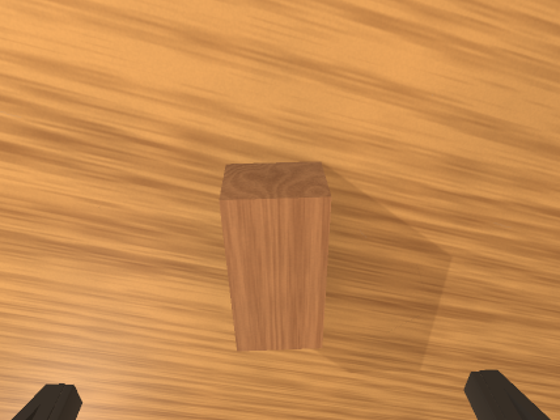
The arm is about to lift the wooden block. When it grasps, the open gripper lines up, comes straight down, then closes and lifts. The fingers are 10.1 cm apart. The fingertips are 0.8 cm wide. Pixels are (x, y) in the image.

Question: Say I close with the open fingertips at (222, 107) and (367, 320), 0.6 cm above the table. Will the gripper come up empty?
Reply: Yes.
